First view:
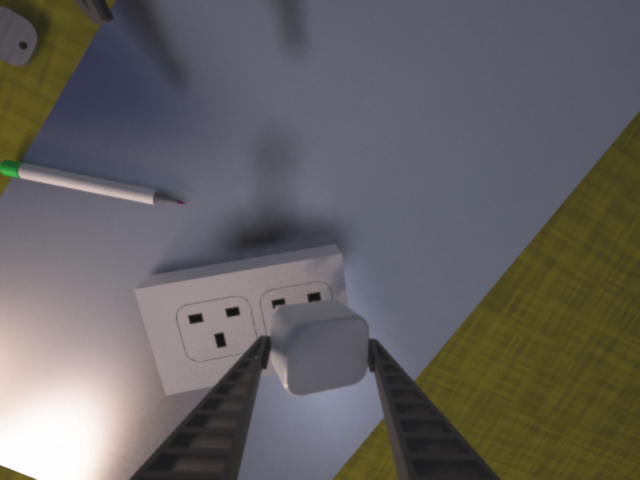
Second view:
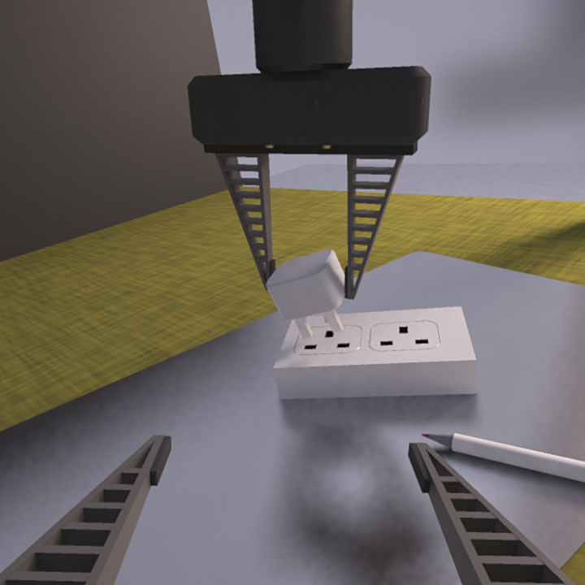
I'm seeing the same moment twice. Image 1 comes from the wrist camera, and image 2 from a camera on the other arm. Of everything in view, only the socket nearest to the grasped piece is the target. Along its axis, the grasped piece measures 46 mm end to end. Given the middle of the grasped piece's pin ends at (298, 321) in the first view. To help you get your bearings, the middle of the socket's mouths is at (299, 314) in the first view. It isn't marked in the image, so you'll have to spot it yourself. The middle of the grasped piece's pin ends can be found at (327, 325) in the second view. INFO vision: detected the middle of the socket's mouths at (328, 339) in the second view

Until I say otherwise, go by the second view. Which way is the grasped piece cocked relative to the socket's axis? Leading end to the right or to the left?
right
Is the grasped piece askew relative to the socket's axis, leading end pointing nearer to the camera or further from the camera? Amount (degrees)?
0°
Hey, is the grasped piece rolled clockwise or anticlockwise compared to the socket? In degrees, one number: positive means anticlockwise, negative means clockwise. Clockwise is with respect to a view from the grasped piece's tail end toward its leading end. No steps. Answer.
-10
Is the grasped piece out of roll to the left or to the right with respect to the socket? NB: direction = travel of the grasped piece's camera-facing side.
left
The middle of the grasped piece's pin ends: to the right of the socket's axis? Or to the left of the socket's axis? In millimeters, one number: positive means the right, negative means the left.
+0.5
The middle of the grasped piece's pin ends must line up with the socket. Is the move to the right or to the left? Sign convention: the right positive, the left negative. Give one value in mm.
-0.5
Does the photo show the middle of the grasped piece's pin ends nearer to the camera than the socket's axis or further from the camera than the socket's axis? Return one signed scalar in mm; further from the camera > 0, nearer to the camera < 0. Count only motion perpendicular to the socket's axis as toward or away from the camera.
-0.9
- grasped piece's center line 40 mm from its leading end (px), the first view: (324, 351)
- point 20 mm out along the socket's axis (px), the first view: (301, 330)
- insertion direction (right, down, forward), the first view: [-0.12, -0.24, 0.96]
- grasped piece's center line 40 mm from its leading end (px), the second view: (303, 274)
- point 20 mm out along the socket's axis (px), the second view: (324, 312)
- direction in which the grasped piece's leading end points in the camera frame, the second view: [0.41, 0.84, 0.36]
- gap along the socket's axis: 10.7 mm
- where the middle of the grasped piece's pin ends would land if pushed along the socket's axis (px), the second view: (329, 339)
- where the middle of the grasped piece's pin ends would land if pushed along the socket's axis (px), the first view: (297, 313)
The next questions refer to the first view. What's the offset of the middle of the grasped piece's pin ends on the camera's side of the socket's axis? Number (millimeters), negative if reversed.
+0.8
